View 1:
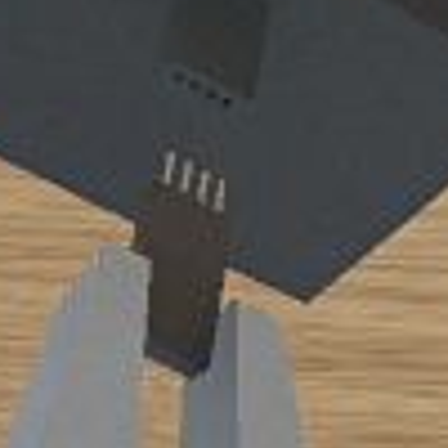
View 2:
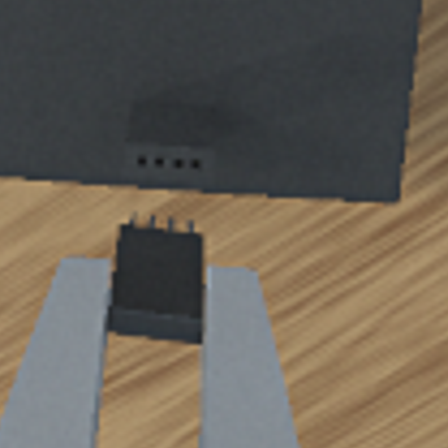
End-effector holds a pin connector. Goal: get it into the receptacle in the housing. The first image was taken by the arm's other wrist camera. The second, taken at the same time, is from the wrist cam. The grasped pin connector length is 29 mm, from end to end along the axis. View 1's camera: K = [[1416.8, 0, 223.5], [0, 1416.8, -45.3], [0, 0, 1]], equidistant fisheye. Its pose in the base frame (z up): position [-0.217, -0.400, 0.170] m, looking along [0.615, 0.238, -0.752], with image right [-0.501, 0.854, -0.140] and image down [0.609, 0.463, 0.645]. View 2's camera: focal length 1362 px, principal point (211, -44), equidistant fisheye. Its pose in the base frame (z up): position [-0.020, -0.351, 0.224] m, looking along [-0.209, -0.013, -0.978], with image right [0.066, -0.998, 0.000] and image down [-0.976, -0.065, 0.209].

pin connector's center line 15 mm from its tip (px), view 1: (178, 260)
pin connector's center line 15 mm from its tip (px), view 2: (158, 271)
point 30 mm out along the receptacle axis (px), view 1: (164, 270)
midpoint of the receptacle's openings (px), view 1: (202, 91)
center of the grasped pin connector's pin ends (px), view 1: (196, 168)
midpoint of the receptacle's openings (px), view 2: (169, 163)
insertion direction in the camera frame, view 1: [0.14, -0.64, 0.75]
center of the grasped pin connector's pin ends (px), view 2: (162, 219)
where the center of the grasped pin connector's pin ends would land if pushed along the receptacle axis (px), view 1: (213, 82)
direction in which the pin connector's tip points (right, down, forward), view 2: [-0.01, -0.25, 0.97]
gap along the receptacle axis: 15 mm
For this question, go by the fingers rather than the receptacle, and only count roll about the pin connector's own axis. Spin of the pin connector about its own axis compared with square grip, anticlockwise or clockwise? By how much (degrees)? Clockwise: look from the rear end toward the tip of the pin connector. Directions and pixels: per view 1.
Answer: 4° clockwise
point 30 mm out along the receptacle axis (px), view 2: (161, 249)
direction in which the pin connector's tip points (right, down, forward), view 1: [0.13, -0.61, 0.78]
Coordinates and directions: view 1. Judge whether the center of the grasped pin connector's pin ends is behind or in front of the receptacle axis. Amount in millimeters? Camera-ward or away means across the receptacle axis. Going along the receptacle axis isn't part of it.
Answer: 2 mm in front
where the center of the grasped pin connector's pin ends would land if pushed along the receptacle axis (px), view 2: (165, 178)
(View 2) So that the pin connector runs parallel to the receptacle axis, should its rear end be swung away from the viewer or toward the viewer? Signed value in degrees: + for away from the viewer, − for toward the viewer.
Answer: -3
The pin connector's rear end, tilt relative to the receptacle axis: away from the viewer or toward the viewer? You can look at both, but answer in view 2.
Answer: away
